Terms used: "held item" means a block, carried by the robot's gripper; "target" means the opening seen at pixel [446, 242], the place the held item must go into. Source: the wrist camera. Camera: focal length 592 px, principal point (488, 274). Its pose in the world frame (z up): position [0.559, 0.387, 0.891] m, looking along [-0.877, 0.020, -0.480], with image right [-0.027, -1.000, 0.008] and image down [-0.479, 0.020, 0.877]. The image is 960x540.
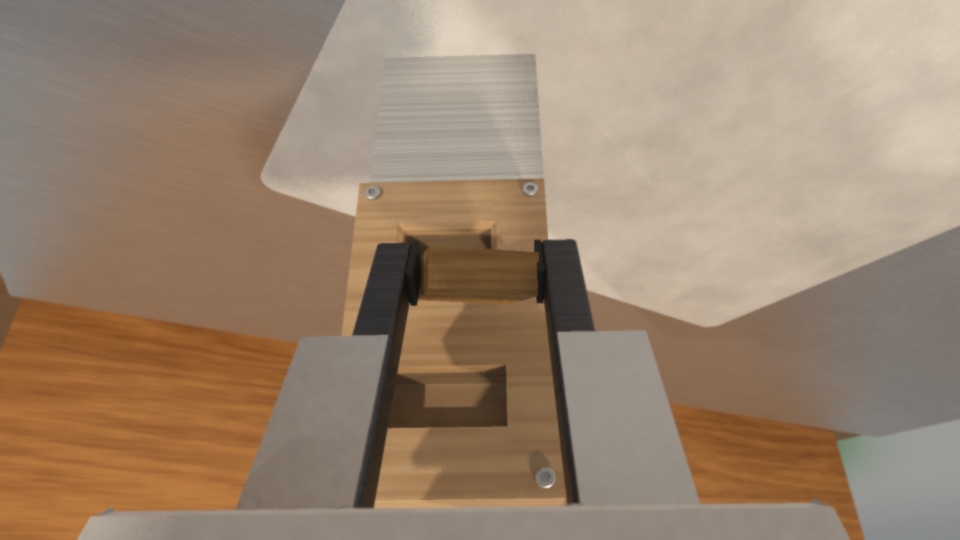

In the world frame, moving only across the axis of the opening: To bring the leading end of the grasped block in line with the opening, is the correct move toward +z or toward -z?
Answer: -z
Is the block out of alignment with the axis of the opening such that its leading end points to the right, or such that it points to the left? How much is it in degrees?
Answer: Left, 10°
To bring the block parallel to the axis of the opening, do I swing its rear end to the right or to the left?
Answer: Left
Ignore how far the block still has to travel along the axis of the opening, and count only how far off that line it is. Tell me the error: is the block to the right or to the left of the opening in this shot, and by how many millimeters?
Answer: To the right, 4 millimeters
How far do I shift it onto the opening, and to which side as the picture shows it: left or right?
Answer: 4 mm to the left
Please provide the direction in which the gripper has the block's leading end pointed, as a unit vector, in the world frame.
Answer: [-0.90, 0.23, -0.36]
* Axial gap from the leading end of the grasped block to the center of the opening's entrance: 12 mm
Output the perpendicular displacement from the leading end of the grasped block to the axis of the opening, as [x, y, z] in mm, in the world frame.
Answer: [0.0, 7.6, -22.8]
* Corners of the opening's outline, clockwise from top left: (402, 227), (490, 225), (491, 259), (400, 260)
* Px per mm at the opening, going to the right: 2.8
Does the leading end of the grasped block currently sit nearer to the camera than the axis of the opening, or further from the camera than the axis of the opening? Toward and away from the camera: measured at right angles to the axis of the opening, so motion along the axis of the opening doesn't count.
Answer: Nearer
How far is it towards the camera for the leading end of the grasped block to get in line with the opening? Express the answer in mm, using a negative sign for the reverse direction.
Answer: -24
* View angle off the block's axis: 11°
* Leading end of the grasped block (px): (464, 283)
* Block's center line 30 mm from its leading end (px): (483, 271)
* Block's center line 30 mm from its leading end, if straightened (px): (457, 232)
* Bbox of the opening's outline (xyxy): [400, 225, 491, 260]
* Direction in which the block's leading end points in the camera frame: [-0.21, 0.12, 0.97]
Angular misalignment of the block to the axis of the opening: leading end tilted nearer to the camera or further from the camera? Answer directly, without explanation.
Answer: Further
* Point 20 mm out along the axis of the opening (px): (440, 210)
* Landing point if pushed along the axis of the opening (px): (466, 300)
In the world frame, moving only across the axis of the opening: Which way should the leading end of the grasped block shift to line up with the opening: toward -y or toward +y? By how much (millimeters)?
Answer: +y, 8 mm
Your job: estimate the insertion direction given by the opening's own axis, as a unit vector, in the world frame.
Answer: [-1.00, 0.00, 0.00]
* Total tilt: 25°
